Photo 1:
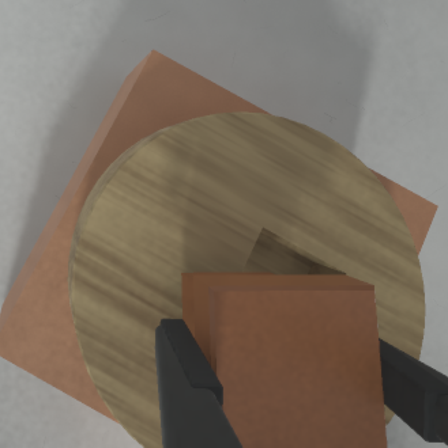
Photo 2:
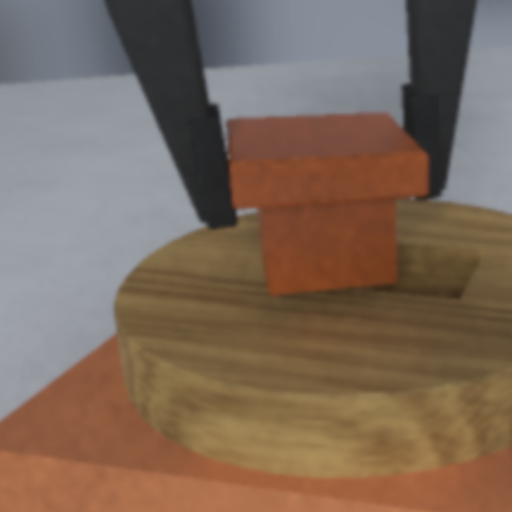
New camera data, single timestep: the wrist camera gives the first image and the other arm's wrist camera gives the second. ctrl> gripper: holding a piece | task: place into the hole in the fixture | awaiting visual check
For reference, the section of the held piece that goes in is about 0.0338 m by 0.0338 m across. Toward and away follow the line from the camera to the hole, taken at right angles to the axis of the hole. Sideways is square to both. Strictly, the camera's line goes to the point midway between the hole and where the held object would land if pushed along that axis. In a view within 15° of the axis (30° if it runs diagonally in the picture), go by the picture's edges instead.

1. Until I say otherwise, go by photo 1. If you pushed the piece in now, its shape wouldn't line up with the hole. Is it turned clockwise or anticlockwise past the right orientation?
It's turned anticlockwise past it.
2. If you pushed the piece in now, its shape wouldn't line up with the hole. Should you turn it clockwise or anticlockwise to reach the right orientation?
Turn it clockwise.
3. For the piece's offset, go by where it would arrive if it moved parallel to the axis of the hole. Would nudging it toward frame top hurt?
No
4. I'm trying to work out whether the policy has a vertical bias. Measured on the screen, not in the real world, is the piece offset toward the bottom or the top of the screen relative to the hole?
Bottom
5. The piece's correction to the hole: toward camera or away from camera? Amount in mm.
Away from camera, 19 mm.
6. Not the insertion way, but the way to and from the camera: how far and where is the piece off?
19 mm too close to the camera
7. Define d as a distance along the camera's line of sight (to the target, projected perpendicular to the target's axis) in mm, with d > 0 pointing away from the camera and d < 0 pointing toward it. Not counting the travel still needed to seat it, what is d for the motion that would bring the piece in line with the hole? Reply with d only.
19
